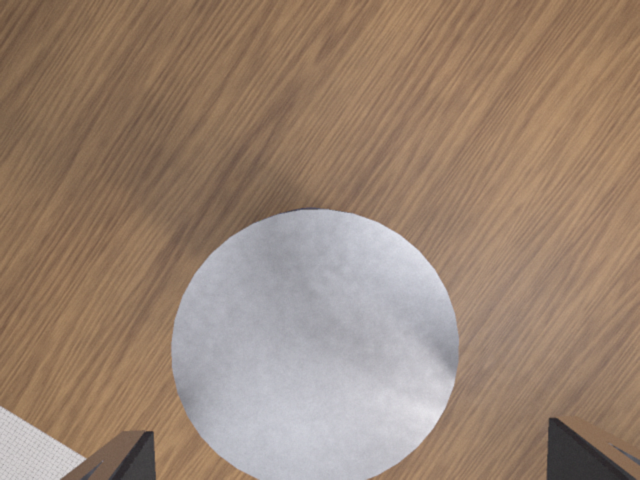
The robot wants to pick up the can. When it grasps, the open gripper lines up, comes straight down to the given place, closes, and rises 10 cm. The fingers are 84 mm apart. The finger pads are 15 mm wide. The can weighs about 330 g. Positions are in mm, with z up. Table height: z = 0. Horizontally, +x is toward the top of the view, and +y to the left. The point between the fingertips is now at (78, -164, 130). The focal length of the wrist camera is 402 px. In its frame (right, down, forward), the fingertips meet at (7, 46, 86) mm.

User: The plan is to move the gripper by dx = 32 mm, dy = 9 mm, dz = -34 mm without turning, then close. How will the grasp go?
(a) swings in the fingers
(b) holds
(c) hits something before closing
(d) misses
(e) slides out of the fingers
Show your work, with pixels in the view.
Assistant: Open fingertips: (165, 281) and (453, 275)
Their height above the table: 95 mm
Way in: clear.
The fingers overlap it by 27 mm from their tips.
Width at the pads: 64 mm
Once gripped, the pads press on it about 10° from head-on.
Weight: about 330 g
Center of mass: (312, 295), 13 mm horizontally from the middle of where it's gripped
The pads can hold that.
Answer: b

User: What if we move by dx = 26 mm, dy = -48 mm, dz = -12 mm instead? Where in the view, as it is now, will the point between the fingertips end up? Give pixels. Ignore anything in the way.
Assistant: (546, 320)
